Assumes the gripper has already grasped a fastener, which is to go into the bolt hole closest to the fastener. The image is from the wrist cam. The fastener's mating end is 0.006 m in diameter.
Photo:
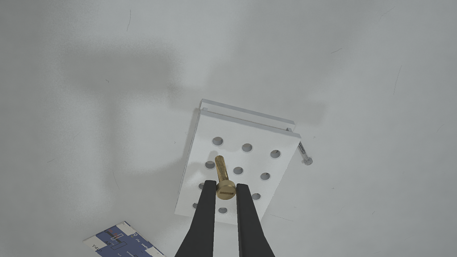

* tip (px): (219, 158)
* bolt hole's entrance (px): (217, 141)
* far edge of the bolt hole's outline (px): (217, 146)
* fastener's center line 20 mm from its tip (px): (223, 179)
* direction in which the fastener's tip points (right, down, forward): [-0.16, -0.52, 0.84]
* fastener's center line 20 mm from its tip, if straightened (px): (219, 179)
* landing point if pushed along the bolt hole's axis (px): (219, 146)
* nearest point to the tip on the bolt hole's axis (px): (217, 153)
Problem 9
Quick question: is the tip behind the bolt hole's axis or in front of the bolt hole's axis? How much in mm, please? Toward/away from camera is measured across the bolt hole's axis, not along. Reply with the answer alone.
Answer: 4 mm behind
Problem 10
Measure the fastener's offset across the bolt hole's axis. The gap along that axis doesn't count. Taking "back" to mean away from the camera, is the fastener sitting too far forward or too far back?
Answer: too far back
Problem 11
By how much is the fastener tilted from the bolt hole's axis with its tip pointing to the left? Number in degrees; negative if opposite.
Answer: 8
